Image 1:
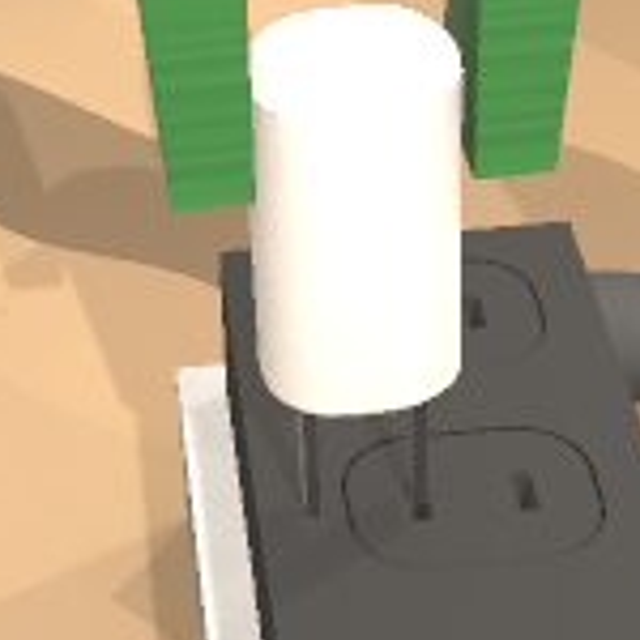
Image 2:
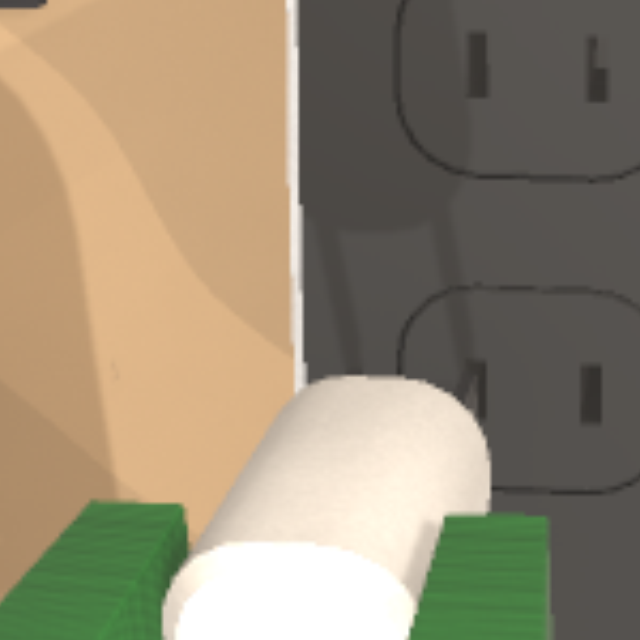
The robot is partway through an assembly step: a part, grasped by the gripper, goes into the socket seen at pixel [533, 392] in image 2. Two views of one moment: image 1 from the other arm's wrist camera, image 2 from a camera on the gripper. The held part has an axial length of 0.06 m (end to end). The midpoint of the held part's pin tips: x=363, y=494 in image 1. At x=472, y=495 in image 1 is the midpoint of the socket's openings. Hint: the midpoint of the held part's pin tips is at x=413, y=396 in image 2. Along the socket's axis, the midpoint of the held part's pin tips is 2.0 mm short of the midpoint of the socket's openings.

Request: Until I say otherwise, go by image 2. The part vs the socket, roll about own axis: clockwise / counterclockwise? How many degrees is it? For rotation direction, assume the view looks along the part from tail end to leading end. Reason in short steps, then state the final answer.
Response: Across its leading end, its midline runs from x=350, y=394 to x=477, y=398
Matched to the socket, that would run from x=350, y=392 to x=477, y=400
So it's rolled about 2° counterclockwise
Answer: Counterclockwise, 2 degrees

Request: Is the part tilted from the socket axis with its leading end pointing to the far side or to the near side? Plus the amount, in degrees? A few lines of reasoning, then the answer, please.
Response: Leading end at x=413, y=396
50 mm back along its center line: x=317, y=607
If it were straight, that would be at x=327, y=607
The difference has a component of 3.4 px to the far side
At about 10.06 px/mm, that's 3.4 / 10.06 = 0.3 mm
Its tail end leans asin(0.3 / 50) = 0° that way
Answer: 0 degrees

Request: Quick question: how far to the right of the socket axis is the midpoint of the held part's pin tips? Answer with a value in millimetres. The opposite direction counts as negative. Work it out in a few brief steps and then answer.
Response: Leading end at x=413, y=396, socket at x=533, y=392
Gap along the axis ≈ 2.0 mm
Pushed straight in, it lands at x=416, y=390
Its miss has a component of 112.0 px left
Scale that way ≈ 9.04 px/mm
Offset = 112.0 / 9.04 = 12.4 mm
Answer: -12.4
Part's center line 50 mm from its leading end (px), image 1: x=352, y=134
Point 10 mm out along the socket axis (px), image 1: x=474, y=430
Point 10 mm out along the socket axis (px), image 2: x=525, y=426
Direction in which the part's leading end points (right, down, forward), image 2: [0.00, -0.21, 0.98]
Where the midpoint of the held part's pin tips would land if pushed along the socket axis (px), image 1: x=363, y=507
